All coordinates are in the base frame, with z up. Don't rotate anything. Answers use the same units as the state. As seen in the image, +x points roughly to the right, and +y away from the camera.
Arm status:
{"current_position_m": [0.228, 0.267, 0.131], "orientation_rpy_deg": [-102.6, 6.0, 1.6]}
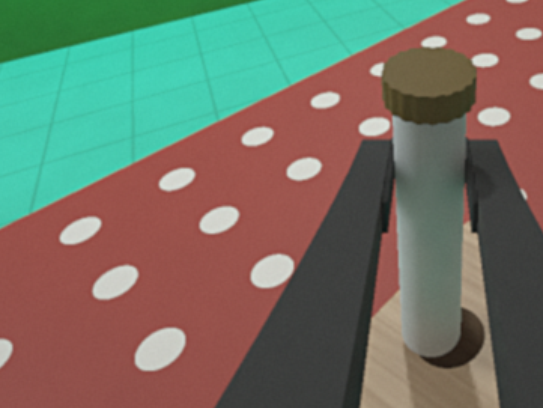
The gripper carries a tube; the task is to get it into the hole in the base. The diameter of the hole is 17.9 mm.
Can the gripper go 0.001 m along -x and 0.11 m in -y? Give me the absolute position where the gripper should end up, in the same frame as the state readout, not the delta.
[0.227, 0.157, 0.131]
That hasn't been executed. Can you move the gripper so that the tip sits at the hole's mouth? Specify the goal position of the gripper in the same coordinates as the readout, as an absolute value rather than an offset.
[0.232, 0.266, 0.130]
